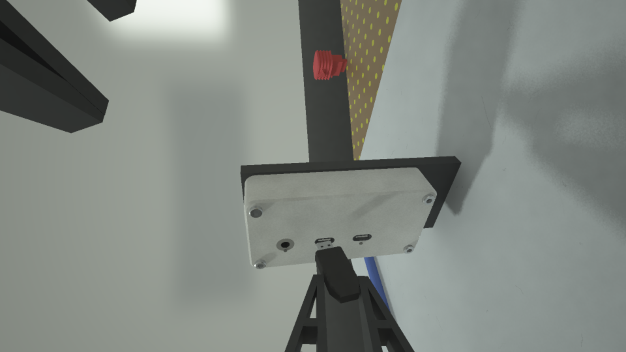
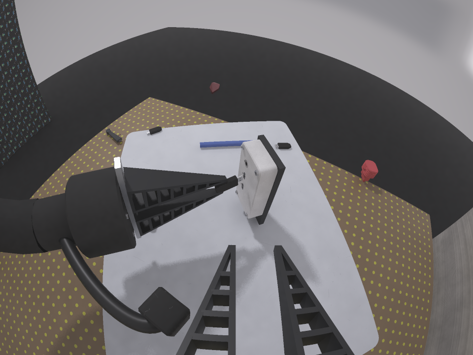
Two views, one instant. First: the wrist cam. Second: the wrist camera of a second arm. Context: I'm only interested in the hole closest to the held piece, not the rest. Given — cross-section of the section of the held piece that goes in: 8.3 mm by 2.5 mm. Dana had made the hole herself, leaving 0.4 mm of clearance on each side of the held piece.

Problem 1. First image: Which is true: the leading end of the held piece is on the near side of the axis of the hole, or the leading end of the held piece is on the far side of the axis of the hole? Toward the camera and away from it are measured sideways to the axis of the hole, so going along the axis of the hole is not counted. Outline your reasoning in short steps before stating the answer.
The first image: leading end at (323,243), hole at (324,241)
The second image: leading end at (242,177), hole at (244,175)
Let g be the gap along the axis, d the offset away from the first image's camera, and s the offset to the right in the first image
s ≈ -1.0 mm
In the first image it looks 0.9 mm out along the axis: 0.78 g + 0.63 d = 0.9
In the second image it looks 1.7 mm across the axis (down is positive): -0.63 d + 0.77 s = 1.7
Solving: g = 4.3 mm, d = -3.9 mm
Answer: near side

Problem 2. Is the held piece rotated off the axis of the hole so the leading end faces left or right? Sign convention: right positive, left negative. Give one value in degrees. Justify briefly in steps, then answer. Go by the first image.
Leading end at (323,243)
30 mm back along its center line: (346,290)
If it were straight, that would be at (336,298)
The difference has a component of 11.1 px right
At about 2.35 px/mm, that's 11.1 / 2.35 = 4.7 mm
Its back end leans asin(4.7 / 30) = 9° that way, so its leading end points left
Answer: -9

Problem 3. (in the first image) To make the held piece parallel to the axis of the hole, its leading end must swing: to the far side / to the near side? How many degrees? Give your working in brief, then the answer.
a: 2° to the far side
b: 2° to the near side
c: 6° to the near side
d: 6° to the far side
Leading end at (323,243)
30 mm back along its center line: (346,290)
If it were straight, that would be at (336,298)
The difference has a component of 3.6 px to the near side
At about 1.23 px/mm, that's 3.6 / 1.23 = 2.9 mm
Its back end leans asin(2.9 / 30) = 6° that way, so its leading end points to the far side
Answer: c
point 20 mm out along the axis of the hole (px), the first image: (332,273)
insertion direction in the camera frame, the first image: [-0.16, -0.59, 0.79]
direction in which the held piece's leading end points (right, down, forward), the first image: [-0.30, -0.47, 0.83]
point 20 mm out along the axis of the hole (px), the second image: (228,179)
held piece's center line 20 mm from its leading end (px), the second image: (226,184)
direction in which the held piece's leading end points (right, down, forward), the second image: [0.89, -0.39, 0.24]
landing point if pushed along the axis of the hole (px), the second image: (245,176)
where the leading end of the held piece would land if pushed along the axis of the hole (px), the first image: (321,236)
